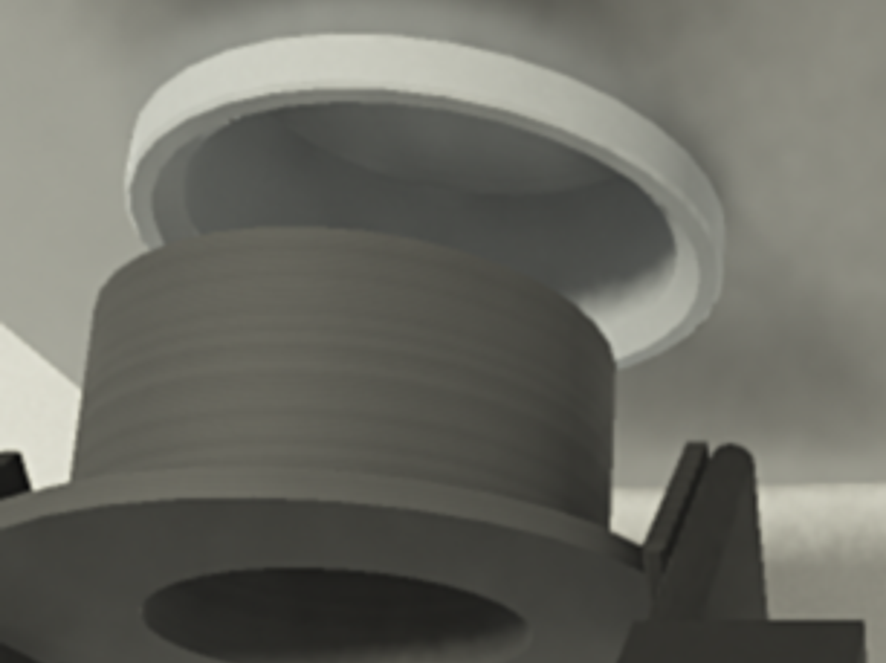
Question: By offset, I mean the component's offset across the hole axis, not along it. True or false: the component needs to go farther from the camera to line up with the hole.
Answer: True
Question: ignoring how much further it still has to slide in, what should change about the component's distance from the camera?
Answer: make it farther
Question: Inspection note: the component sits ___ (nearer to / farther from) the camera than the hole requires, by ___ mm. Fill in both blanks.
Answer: Nearer to, 1.2 mm
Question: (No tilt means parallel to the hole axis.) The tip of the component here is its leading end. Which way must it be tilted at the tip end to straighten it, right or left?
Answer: right
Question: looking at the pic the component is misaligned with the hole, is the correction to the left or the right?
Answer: to the right
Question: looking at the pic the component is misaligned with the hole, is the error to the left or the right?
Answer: to the left
